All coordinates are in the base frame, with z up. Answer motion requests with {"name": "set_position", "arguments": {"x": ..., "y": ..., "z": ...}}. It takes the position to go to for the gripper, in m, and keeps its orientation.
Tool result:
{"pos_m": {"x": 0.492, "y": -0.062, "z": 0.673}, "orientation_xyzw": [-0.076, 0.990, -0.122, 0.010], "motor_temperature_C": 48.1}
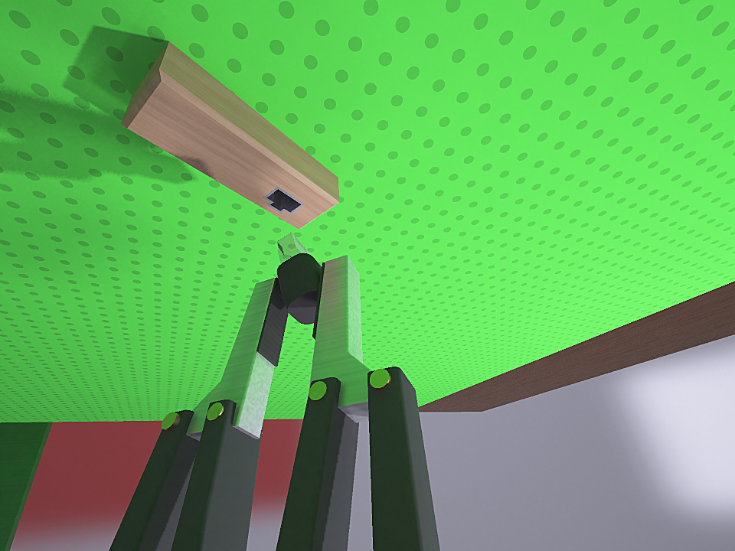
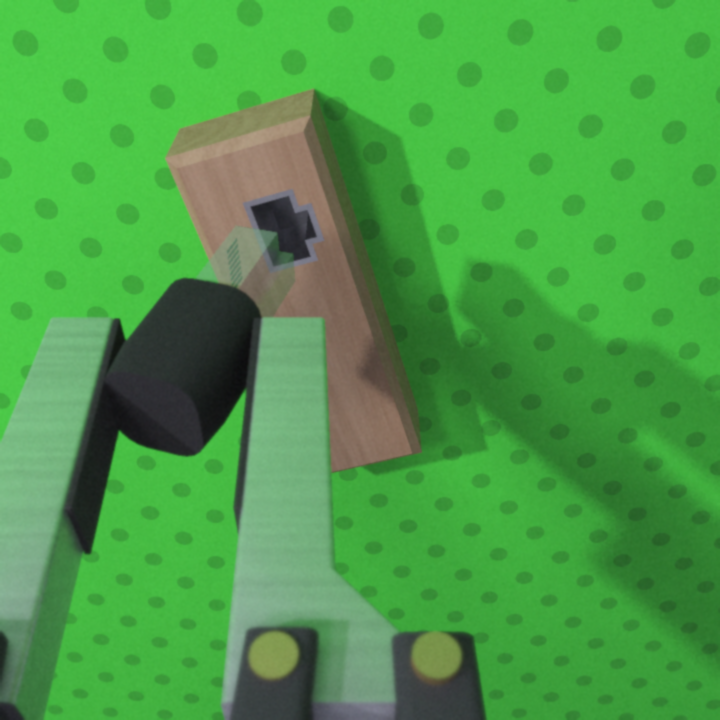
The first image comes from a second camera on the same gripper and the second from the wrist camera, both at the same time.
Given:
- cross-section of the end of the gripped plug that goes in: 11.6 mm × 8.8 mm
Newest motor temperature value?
48.1 C

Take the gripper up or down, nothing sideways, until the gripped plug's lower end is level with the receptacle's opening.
{"name": "set_position", "arguments": {"x": 0.492, "y": -0.062, "z": 0.653}}
